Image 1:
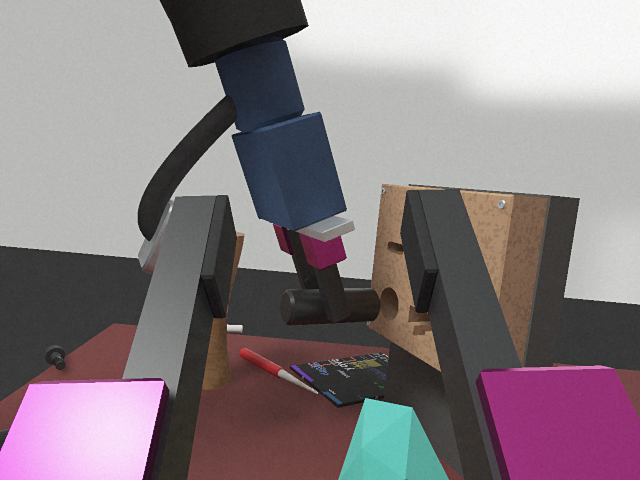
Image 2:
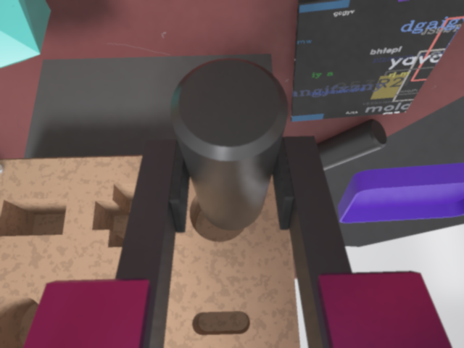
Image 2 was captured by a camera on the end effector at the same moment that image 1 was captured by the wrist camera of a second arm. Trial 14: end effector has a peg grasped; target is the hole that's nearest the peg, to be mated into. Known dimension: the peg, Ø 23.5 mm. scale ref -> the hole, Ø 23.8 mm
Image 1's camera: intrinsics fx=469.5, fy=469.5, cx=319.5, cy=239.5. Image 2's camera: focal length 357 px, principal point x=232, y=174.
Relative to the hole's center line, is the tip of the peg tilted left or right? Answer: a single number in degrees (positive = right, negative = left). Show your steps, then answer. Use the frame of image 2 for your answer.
Tip at x=231, y=200
50 mm back along its center line: x=230, y=140
If it were straight, that would be at x=230, y=140
The difference has a component of 0.0 px right
At about 4.2 px/mm, that's 0.0 / 4.2 = 0.0 mm
Its tail end leans asin(0.0 / 50) = 0° that way
Final answer: 0
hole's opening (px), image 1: x=389, y=303
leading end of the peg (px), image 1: x=372, y=304
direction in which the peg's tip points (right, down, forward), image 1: [0.90, 0.03, 0.43]
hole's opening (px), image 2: x=219, y=211
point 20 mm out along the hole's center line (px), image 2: x=217, y=196
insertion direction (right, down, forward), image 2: [0.01, 0.35, 0.94]
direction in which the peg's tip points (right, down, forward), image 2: [0.01, 0.35, 0.94]
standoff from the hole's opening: 10.2 mm
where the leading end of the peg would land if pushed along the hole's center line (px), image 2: x=231, y=207
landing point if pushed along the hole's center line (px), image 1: x=385, y=304
